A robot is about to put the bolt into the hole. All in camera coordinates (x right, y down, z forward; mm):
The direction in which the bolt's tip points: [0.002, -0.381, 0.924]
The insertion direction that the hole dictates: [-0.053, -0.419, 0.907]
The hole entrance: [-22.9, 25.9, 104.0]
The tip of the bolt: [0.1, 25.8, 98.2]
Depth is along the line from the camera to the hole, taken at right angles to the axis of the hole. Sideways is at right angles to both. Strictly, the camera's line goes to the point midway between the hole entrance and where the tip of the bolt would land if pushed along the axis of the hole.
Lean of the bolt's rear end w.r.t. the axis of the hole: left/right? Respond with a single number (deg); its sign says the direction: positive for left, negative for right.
3
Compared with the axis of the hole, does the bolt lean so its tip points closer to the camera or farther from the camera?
Farther
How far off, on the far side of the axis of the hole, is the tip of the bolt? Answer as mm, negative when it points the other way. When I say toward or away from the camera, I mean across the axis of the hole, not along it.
-5.0
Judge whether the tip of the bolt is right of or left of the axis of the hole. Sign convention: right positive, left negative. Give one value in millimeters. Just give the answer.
22.2
